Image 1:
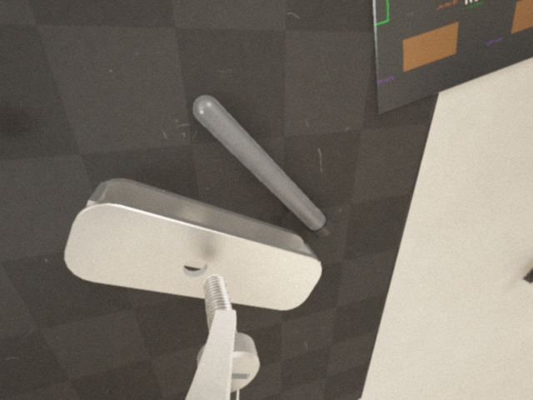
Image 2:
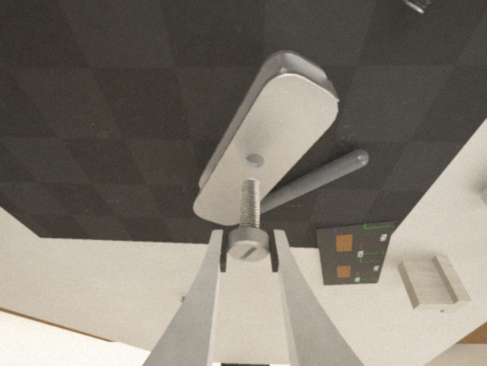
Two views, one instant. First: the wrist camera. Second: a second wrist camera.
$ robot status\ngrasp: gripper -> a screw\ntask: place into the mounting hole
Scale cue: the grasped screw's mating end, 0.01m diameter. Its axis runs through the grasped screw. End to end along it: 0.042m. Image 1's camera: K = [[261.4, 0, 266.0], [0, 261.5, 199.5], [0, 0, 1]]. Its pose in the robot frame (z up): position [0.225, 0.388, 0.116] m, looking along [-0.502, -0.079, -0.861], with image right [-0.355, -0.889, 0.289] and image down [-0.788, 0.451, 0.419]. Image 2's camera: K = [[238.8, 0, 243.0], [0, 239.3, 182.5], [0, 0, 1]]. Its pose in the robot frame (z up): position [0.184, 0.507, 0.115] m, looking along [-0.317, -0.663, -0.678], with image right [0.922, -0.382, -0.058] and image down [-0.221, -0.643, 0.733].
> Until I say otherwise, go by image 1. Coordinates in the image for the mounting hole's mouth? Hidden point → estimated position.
(195, 267)

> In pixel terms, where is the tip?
(214, 282)

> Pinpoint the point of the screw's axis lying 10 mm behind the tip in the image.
(217, 299)

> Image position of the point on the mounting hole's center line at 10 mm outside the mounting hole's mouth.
(196, 282)

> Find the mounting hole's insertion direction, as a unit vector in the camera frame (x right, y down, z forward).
[-0.29, -0.42, 0.86]

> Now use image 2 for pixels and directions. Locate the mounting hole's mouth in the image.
(254, 161)

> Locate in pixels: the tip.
(251, 184)

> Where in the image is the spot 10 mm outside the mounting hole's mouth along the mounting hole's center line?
(254, 173)

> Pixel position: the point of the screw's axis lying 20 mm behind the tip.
(249, 213)

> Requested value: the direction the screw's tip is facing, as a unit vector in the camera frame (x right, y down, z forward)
[0.06, -0.73, 0.68]

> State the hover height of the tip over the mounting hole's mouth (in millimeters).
10.6

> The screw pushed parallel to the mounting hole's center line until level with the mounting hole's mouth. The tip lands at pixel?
(252, 170)

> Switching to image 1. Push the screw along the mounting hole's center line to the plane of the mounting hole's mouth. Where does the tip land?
(211, 267)

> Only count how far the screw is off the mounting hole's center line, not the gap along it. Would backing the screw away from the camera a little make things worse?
Yes

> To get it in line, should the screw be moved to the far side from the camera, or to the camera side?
To the camera side, 1.4 mm.

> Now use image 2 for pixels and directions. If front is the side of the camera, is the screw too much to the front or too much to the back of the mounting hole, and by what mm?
Too much to the back, 7.5 mm.

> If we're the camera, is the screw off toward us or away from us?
away from us
